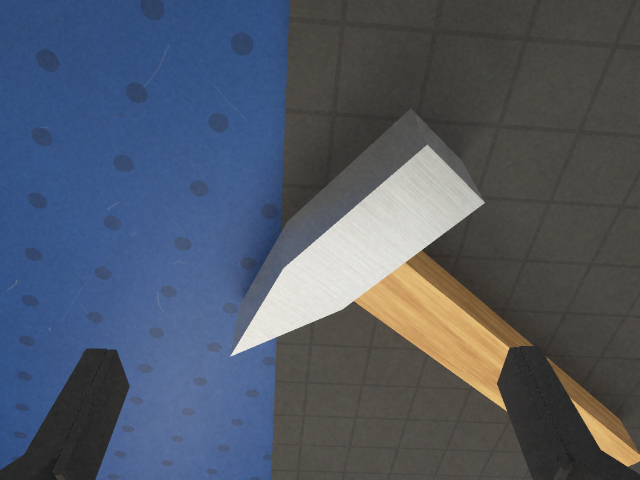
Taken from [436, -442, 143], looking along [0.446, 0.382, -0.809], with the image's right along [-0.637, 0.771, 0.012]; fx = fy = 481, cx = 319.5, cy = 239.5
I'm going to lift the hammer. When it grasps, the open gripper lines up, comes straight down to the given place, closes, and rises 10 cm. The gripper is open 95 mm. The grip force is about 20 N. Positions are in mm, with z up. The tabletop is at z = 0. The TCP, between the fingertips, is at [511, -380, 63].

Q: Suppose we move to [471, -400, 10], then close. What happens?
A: A finger catches its edge, and pushes it aside.

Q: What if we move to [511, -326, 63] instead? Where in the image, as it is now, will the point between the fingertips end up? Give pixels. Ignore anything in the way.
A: [458, 442]

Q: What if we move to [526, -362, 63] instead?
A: [331, 420]

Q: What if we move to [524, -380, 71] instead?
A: [282, 416]

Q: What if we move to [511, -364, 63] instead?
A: [361, 391]

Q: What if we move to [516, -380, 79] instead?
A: [300, 430]

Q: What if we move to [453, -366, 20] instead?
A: [483, 159]

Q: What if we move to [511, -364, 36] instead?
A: [354, 316]
